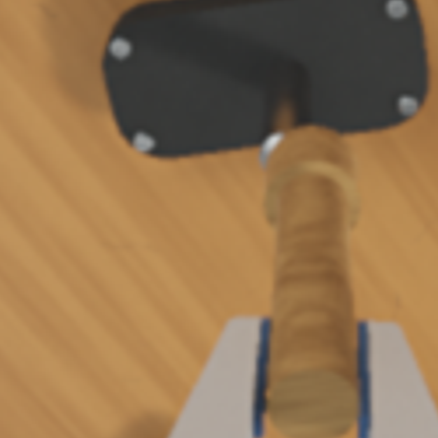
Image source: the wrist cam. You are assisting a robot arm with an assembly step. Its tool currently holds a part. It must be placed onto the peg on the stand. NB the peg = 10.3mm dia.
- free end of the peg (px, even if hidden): (286, 162)
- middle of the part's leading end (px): (312, 168)
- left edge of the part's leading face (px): (266, 168)
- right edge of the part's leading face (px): (358, 168)
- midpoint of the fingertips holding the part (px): (314, 328)
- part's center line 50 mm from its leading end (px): (313, 314)
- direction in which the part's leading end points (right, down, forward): [-0.01, -0.47, 0.88]
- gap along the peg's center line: 12.1 mm
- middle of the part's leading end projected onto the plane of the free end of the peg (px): (311, 139)
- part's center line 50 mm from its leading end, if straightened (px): (315, 320)
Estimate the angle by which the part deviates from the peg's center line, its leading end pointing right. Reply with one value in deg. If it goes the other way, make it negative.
0.4
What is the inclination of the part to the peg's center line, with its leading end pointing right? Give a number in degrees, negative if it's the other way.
0.4
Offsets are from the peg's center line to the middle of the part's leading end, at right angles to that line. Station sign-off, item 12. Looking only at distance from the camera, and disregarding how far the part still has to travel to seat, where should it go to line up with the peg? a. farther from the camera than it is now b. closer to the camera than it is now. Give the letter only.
a
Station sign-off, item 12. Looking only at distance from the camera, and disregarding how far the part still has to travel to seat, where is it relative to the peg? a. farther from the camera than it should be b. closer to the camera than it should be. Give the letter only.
b
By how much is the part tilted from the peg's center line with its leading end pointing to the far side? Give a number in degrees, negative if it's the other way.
1.2
